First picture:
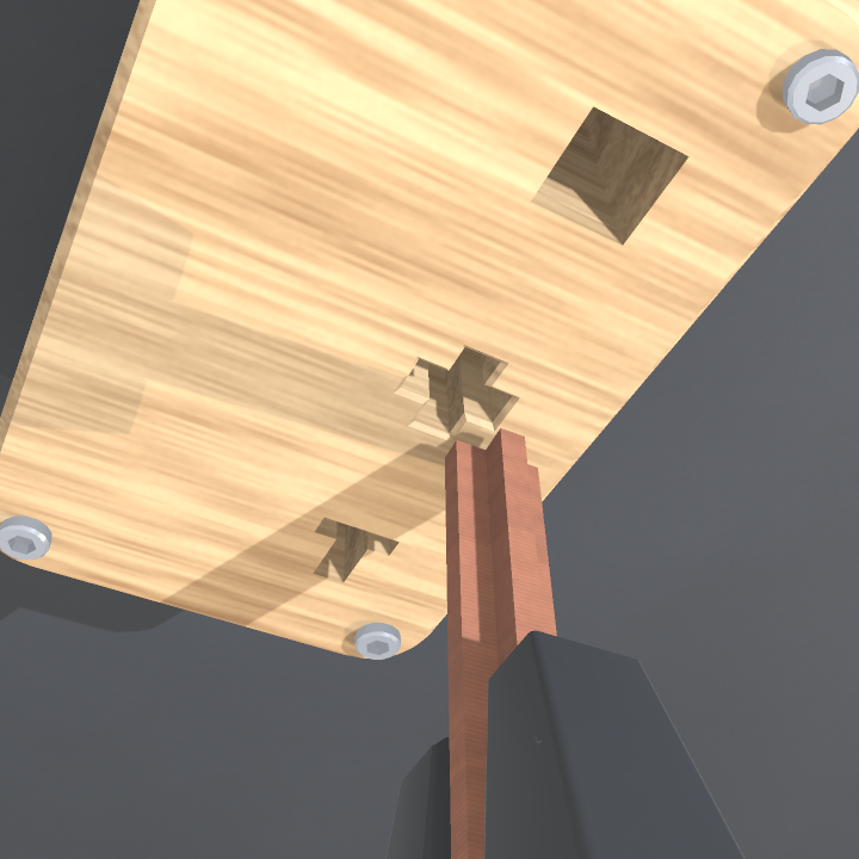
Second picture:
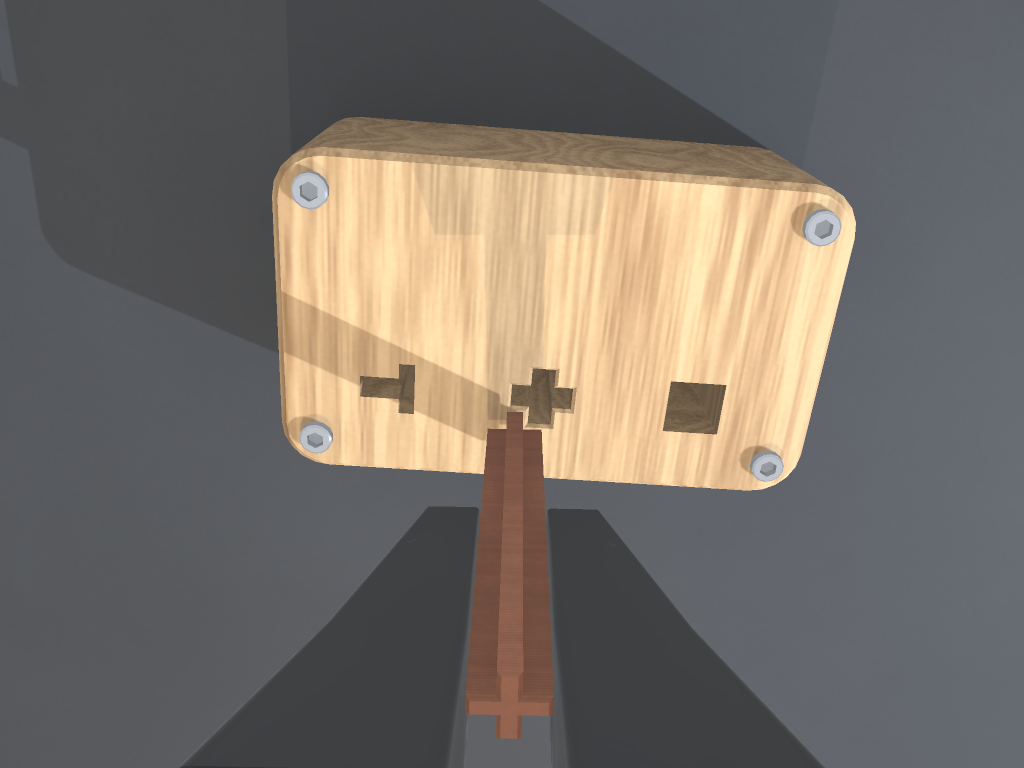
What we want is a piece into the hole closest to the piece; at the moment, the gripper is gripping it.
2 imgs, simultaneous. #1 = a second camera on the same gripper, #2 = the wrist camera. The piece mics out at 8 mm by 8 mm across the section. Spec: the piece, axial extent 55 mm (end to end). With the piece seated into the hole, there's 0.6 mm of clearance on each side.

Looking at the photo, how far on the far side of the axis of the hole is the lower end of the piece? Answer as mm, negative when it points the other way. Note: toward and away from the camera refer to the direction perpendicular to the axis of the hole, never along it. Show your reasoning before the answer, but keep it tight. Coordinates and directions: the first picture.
The first picture: tip at x=491, y=459, hole at x=457, y=395
The second picture: tip at x=514, y=435, hole at x=541, y=398
Let g be the gap along the axis, d the offset away from the first picture's camera, and s the offset to the right in the first picture
s ≈ 2.5 mm
In the first picture it looks 5.9 mm out along the axis: 0.64 g + 0.76 d - 0.02 s = 5.9
In the second picture it looks -4.5 mm across the axis (right is positive): -0.91 d + 0.41 s = -4.5
Solving: g = 2.1 mm, d = 6.1 mm
Answer: 6.1
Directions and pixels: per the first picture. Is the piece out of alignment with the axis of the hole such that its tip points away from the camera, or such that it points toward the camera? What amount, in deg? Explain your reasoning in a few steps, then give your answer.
If it were straight, the piece would be seen about 44° from end-on
It's seen about 44° from end-on
Its back end leans 44 - 44 = 0°
Answer: 0°
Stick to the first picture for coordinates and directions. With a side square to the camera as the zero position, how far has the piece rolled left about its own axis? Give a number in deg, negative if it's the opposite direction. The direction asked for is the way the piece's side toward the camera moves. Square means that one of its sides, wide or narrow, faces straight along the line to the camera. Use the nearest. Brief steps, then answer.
Across its tip, its midline runs from x=454, y=447 to x=527, y=471
Square to the camera, that would run from x=450, y=462 to x=532, y=456
So it's rolled about 30° right
Answer: -30
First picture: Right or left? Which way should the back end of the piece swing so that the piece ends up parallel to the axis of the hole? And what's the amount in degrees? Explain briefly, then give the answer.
Tip at x=491, y=459
20 mm back along its center line: x=503, y=646
If it were straight, that would be at x=511, y=645
The difference has a component of 8.3 px left
At about 13.53 px/mm, that's 8.3 / 13.53 = 0.6 mm
Its back end leans asin(0.6 / 20) = 2° that way, so its tip points right
Answer: Right, 2°
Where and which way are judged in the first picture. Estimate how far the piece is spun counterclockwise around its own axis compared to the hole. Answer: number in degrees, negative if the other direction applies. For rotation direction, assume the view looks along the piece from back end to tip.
3
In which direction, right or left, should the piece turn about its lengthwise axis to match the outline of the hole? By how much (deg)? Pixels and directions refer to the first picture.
Right, 3°
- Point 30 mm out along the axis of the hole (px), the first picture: x=480, y=694
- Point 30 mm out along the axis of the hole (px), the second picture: x=550, y=509
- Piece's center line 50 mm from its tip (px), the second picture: x=510, y=670
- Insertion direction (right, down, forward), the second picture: [0.00, -0.42, 0.91]
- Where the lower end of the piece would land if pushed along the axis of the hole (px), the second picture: x=514, y=428
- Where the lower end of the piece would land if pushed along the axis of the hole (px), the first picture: x=489, y=443
